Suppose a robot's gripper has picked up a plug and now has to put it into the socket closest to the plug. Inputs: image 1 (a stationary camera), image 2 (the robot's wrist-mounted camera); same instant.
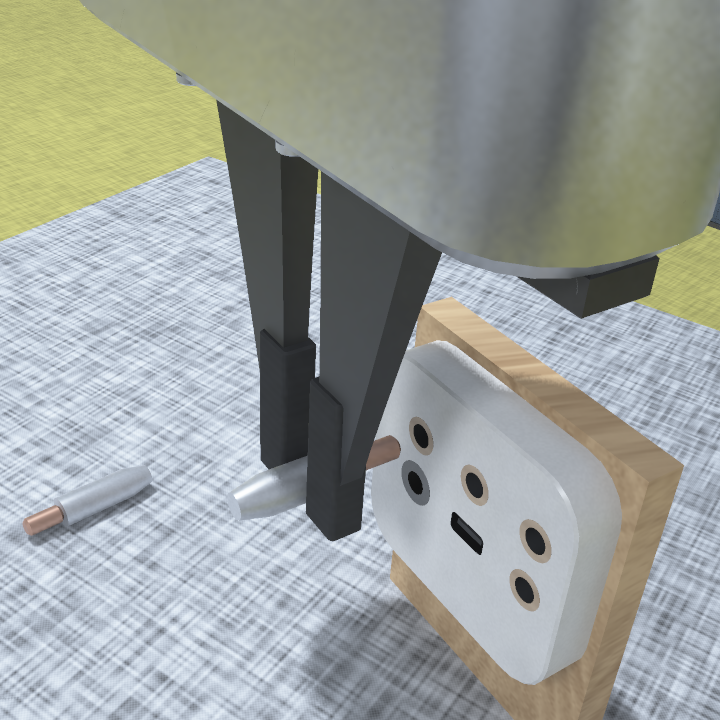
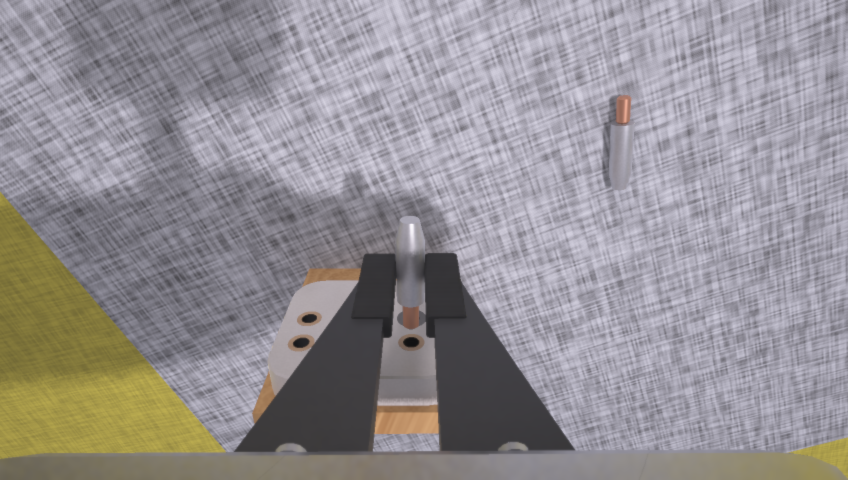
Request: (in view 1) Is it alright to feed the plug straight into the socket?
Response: Yes. It's lined up and straight, so guide it straight in.
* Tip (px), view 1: (395, 445)
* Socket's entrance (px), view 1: (421, 436)
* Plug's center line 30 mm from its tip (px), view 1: (277, 490)
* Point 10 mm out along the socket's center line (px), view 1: (384, 449)
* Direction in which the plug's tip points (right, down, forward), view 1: [0.83, -0.26, 0.49]
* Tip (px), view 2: (411, 326)
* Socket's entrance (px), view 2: (411, 342)
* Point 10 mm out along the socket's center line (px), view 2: (411, 318)
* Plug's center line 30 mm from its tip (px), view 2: (410, 248)
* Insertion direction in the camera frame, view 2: [0.00, 0.89, 0.45]
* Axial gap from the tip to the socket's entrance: 7.0 mm
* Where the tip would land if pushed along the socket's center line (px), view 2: (411, 342)
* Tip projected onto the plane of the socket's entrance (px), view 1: (421, 436)
